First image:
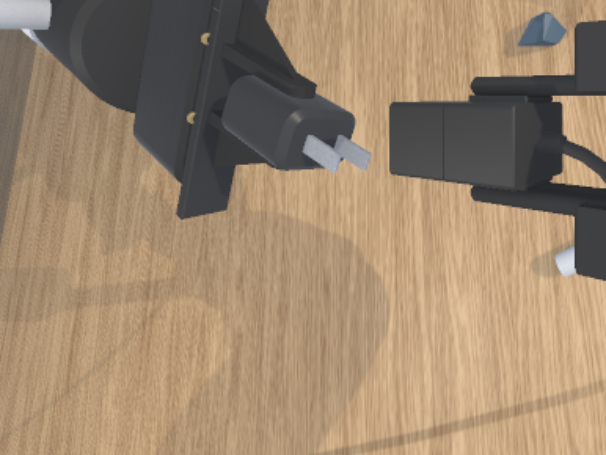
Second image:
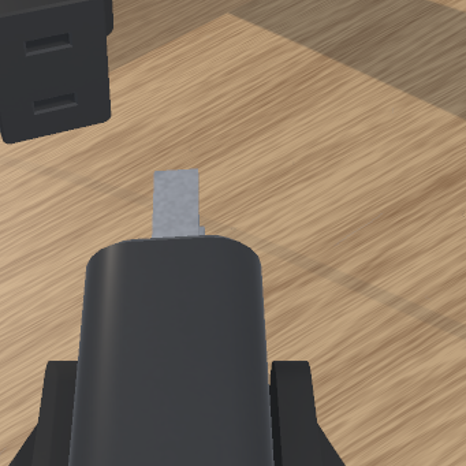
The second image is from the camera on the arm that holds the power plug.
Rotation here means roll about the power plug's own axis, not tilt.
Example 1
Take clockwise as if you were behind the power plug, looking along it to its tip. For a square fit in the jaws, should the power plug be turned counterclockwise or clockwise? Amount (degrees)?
Clockwise, 6°
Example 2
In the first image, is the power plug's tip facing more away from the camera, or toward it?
Toward
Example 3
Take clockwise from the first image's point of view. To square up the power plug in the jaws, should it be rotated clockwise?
No
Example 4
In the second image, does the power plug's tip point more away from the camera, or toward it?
Away
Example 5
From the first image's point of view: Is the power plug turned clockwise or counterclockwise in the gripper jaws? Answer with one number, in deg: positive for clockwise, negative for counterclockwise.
6
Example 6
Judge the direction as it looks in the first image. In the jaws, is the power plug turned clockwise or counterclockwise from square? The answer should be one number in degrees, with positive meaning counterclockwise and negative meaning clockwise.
-6
